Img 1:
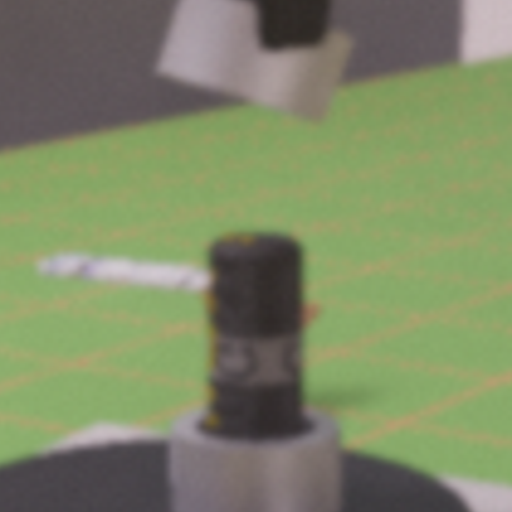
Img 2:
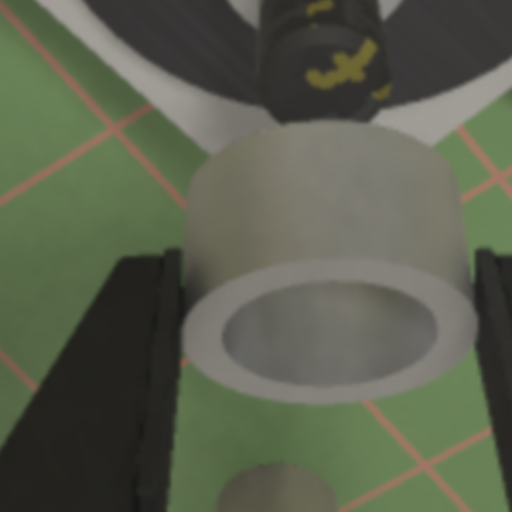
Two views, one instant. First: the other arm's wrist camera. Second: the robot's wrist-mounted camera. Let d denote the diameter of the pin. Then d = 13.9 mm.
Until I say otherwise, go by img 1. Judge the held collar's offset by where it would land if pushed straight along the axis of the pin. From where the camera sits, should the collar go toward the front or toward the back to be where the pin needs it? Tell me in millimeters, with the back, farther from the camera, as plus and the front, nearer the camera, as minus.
+2 mm
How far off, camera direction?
2 mm too close to the camera.
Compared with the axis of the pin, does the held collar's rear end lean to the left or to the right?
Right
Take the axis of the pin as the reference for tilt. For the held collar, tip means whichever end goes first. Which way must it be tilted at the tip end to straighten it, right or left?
right
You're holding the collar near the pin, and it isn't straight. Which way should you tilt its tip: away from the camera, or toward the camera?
away
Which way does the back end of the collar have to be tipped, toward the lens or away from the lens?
Toward the lens
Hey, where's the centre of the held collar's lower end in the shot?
(240, 98)
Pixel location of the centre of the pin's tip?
(255, 238)
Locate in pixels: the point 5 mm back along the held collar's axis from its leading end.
(252, 64)
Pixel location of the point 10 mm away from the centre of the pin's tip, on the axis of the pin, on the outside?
(255, 168)
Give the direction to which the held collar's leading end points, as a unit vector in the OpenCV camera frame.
[-0.31, 0.95, 0.05]
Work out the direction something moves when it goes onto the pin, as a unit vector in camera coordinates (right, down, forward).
[0.01, 0.99, 0.17]
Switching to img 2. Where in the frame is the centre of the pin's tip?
(324, 90)
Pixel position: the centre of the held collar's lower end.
(322, 198)
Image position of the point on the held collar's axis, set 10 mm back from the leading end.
(328, 305)
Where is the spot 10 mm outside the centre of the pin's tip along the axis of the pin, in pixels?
(328, 150)
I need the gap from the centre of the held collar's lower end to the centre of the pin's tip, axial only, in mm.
20
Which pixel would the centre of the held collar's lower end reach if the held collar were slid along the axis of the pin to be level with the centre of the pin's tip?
(314, 69)
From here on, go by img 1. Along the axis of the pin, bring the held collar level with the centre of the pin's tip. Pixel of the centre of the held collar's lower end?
(241, 240)
